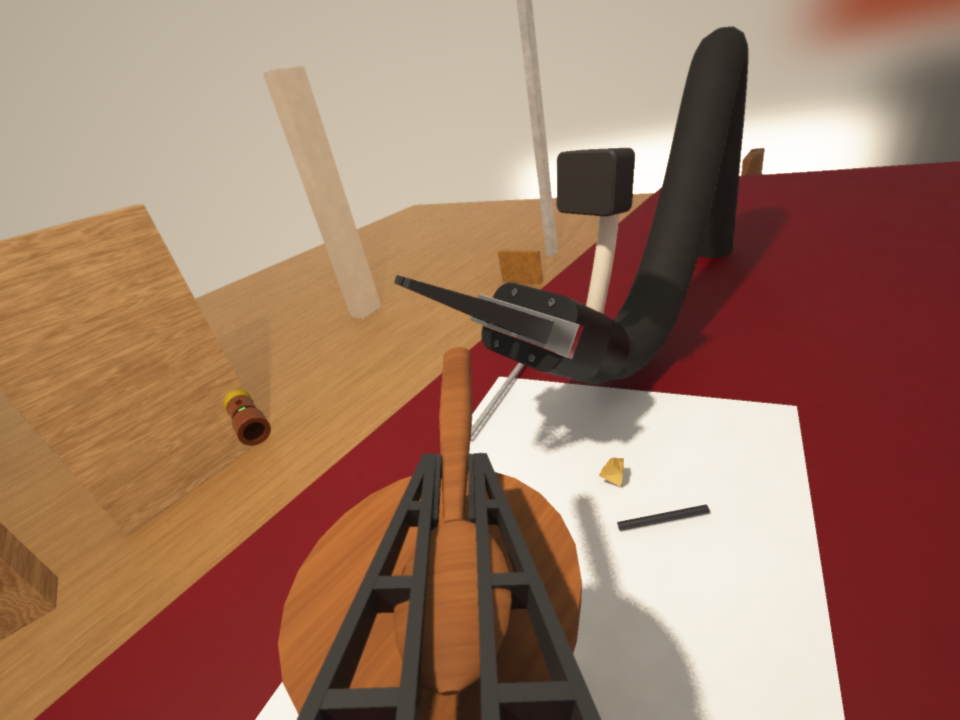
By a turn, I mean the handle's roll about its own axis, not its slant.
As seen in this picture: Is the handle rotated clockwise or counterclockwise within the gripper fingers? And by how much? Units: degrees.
11° counterclockwise

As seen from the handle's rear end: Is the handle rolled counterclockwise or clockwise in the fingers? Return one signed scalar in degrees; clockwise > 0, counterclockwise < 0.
-11

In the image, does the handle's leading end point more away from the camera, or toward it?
away

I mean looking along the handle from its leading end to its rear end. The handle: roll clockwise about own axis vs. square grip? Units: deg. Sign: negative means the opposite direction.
11
